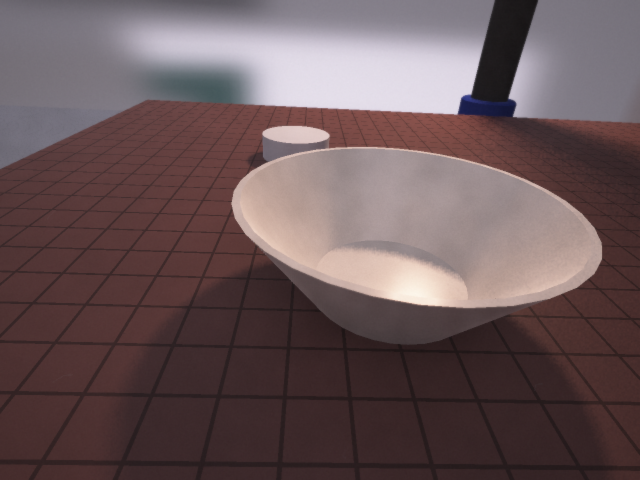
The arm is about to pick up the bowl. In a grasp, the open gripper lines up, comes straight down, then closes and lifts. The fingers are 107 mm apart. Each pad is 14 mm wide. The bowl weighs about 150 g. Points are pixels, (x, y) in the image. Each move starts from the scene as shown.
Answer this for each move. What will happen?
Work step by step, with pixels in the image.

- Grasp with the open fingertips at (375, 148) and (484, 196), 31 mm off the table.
Way in: a finger hits the bowl at (486, 167).
Answer: A finger hits the bowl on the way in.

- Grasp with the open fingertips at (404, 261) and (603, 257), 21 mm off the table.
Way in: clear.
The fingers overlap it by 30 mm from their tips.
Width at the pads: 27 mm
Once gripped, the pads press on it about 25° from head-on.
Weight: about 150 g
Center of mass: (394, 249), 67 mm horizontally from the middle of where it's gripped
That's more twist than the pads can resist.
Answer: It swings in the fingers, since they grip too far from its center of mass.
